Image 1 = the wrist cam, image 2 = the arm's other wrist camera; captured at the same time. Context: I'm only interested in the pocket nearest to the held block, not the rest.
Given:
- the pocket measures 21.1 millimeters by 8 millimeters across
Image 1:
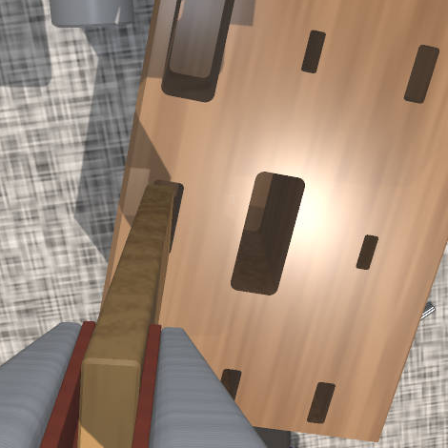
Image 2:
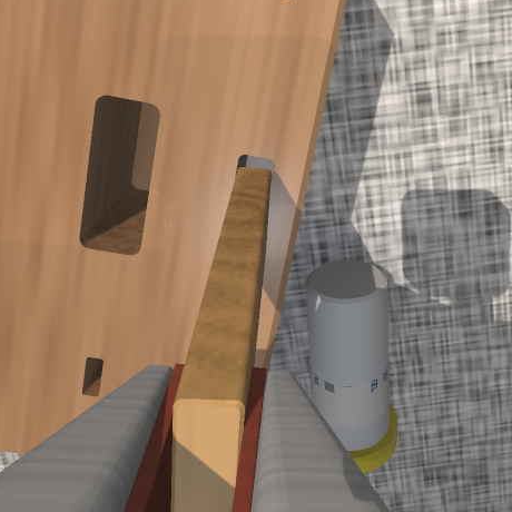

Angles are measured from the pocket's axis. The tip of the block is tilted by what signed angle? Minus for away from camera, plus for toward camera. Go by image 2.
+2.8°
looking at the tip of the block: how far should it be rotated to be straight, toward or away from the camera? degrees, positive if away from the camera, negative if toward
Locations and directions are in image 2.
+2.8°
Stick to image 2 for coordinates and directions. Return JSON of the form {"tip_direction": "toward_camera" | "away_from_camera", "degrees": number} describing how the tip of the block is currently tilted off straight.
{"tip_direction": "toward_camera", "degrees": 2.8}
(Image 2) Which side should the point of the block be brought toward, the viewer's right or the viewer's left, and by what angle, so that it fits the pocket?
The viewer's right, 1.8°
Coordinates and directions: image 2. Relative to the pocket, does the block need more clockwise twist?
Yes.
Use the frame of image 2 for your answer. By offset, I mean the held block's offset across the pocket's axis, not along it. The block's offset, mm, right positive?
1 mm
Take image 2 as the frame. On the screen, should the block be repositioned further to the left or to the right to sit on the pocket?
It should be repositioned further to the left.
